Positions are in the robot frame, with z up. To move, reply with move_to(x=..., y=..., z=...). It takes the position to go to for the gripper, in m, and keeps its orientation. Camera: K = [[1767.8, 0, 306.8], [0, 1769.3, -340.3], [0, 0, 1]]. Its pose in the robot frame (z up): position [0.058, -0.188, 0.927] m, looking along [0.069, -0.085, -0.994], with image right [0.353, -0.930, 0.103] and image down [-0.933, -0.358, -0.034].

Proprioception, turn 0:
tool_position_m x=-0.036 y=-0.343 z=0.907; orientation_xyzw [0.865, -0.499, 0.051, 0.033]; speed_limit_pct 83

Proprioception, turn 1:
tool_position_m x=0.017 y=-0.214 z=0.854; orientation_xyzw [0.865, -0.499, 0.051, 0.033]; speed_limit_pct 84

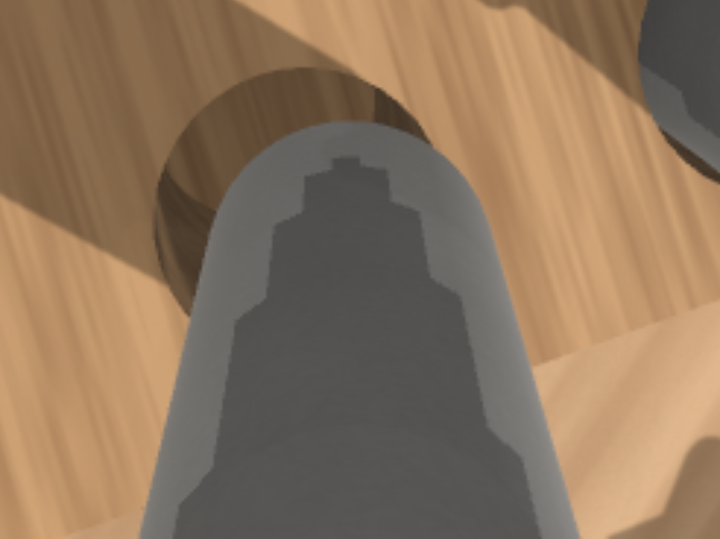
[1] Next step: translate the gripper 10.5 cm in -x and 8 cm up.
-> move_to(x=-0.088, y=-0.214, z=0.934)

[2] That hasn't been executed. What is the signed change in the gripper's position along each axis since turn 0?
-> x=0.053 y=0.129 z=-0.053

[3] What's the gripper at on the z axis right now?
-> 0.854

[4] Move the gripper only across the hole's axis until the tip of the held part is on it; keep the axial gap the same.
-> move_to(x=0.017, y=-0.210, z=0.854)
